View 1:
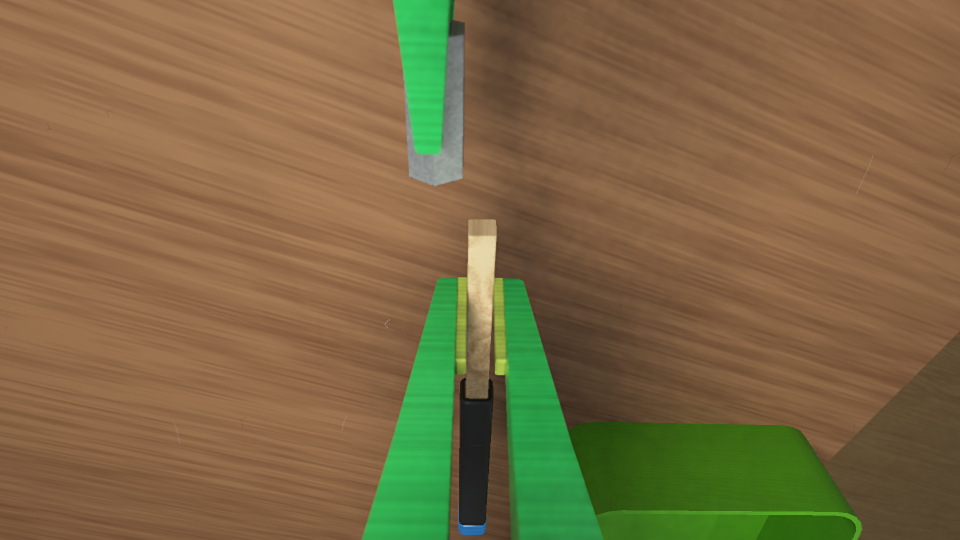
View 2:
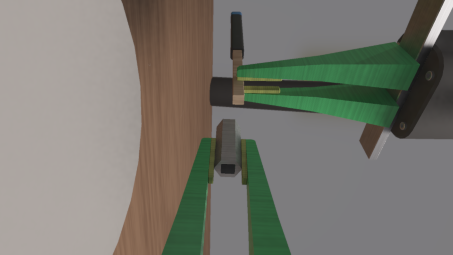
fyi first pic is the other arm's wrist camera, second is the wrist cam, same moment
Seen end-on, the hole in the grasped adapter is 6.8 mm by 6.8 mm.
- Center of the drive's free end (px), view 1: (482, 227)
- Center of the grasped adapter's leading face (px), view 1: (436, 170)
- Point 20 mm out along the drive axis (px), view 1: (485, 148)
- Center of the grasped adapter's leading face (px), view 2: (228, 126)
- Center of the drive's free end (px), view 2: (238, 99)
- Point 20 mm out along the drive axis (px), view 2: (239, 122)
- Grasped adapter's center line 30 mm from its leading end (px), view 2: (227, 167)
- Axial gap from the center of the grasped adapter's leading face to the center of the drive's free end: 11.5 mm
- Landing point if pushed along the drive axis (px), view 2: (228, 114)
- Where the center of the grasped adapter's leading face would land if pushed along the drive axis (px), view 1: (437, 213)

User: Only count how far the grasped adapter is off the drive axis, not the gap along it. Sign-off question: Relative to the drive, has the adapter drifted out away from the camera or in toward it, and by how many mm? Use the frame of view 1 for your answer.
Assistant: Out away from the camera, 5.4 mm

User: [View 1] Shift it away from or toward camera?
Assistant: Toward

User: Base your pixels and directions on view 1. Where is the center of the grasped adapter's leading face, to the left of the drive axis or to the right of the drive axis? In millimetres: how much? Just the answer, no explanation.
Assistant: Left, 10.2 mm

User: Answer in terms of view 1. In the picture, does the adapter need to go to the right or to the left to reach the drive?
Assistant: It needs to go to the right.
